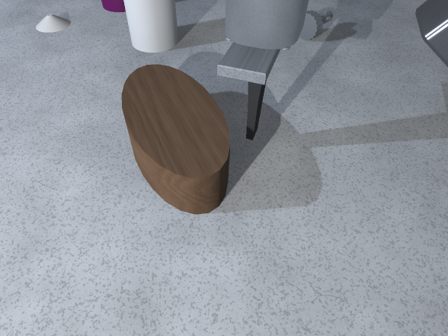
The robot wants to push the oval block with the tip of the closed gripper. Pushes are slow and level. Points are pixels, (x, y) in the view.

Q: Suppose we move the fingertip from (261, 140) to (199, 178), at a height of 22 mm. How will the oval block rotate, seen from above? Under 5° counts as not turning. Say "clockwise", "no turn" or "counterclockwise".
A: clockwise

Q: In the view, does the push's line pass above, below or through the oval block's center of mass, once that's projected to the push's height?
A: Below it

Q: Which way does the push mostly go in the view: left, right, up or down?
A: left
